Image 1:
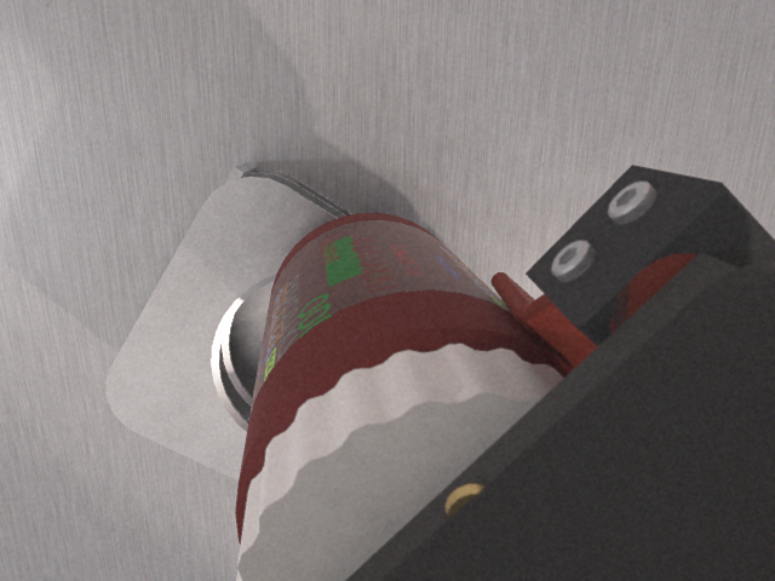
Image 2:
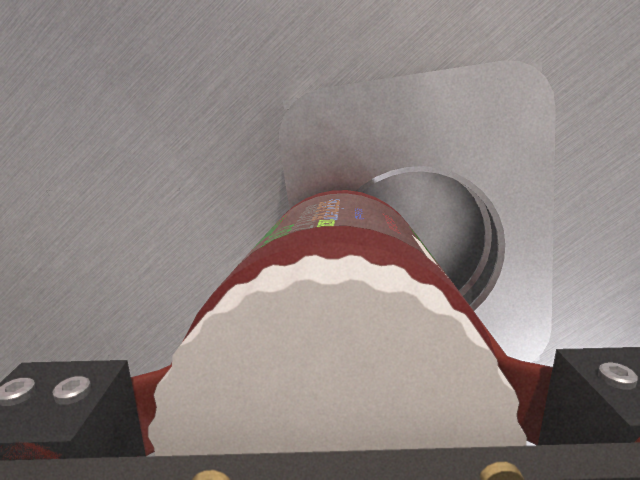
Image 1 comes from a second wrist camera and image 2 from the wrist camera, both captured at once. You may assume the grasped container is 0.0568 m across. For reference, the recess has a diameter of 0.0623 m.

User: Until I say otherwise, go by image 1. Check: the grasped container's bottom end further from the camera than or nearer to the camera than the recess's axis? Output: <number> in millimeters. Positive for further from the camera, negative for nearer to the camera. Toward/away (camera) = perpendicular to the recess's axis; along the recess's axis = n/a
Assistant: -23
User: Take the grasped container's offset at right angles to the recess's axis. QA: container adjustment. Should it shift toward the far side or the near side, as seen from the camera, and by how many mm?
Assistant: Far side, 23 mm
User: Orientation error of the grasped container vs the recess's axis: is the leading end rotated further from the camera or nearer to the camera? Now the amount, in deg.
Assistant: 2 deg nearer
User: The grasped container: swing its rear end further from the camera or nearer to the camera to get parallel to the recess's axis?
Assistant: Nearer
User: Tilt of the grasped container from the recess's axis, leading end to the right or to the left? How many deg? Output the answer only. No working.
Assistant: 4 deg left
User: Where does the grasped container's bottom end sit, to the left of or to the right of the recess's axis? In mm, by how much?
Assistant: 15 mm right
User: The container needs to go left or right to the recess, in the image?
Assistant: Left
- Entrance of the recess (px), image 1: (318,367)
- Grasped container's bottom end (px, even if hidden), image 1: (368,306)
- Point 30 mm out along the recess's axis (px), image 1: (313,417)
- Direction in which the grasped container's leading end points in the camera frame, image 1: [-0.15, -0.33, 0.93]
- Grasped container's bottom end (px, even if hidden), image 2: (341,267)
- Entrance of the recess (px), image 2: (414,255)
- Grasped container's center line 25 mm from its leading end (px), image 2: (340,290)
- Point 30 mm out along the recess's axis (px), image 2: (431,287)
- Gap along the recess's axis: 6 mm
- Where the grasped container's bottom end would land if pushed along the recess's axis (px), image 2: (341,261)
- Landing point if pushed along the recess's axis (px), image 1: (367,299)
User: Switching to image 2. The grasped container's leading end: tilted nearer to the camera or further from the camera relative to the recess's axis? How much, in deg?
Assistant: 5 deg further
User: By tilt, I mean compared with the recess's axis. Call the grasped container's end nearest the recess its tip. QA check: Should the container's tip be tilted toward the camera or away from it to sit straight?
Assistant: The tip should be tilted 5° toward the camera.
